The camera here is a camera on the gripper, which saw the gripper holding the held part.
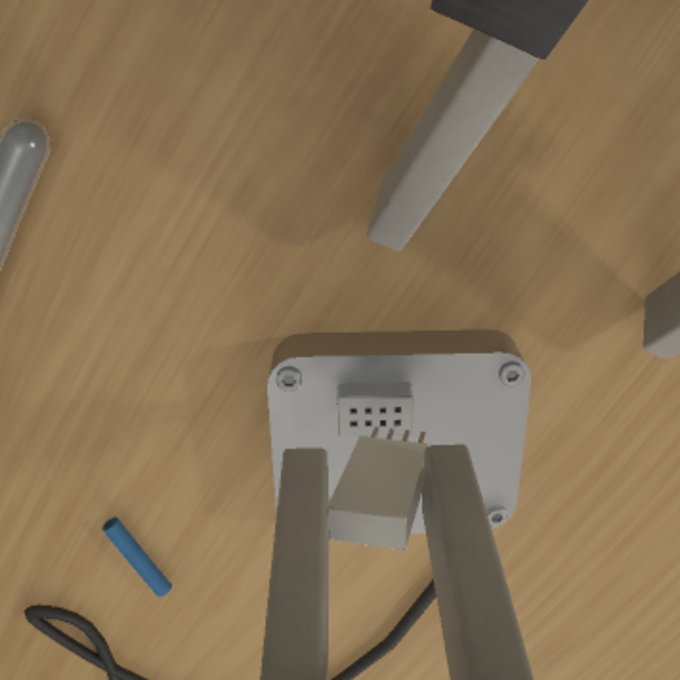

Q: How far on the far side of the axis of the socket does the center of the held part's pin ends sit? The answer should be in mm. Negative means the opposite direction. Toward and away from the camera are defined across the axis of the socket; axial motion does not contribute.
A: 0

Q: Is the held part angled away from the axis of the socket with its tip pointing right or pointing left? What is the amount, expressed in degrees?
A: 15 degrees right

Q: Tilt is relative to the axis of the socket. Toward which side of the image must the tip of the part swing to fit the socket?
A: Left

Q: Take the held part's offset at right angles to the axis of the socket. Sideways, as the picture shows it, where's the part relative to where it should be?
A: Too far right

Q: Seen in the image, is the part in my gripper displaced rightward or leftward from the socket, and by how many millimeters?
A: Rightward, 5 mm

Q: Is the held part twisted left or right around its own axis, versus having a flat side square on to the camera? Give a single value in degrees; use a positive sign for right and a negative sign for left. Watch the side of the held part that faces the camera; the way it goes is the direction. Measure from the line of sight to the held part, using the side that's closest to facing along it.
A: -16
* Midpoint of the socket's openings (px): [375, 417]
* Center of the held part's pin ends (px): [399, 437]
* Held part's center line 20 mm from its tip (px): [381, 488]
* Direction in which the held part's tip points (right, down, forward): [0.24, -0.37, 0.90]
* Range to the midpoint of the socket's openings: 17.5 cm
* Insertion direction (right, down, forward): [-0.02, -0.38, 0.92]
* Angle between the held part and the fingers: 15 degrees
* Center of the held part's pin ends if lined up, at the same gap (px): [378, 441]
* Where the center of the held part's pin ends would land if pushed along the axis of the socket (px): [396, 414]
